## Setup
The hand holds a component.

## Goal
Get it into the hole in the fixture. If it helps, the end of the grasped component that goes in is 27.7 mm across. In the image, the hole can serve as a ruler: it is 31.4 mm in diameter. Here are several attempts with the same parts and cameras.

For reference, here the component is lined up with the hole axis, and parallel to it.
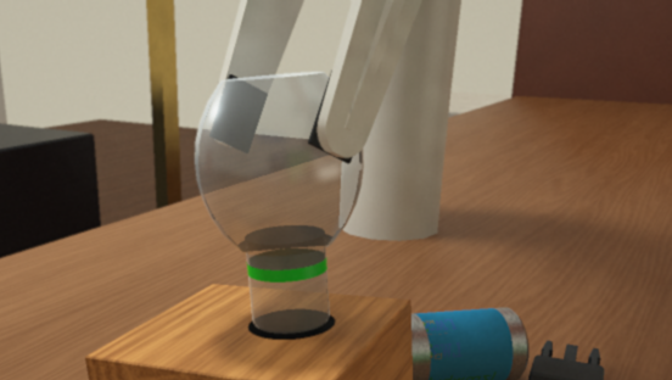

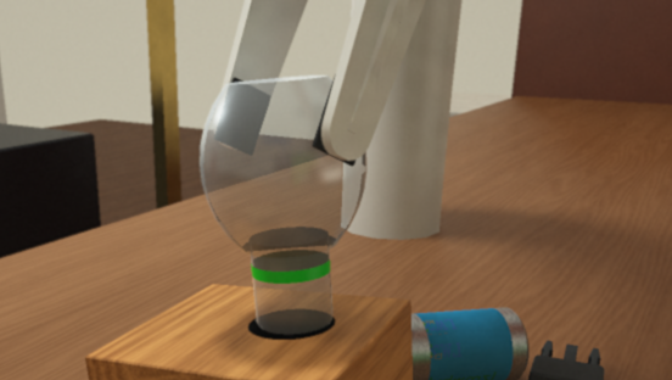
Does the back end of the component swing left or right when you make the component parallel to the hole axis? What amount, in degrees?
0°
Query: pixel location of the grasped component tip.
[294, 320]
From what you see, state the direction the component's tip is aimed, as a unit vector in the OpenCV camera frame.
[0.08, 0.95, 0.30]
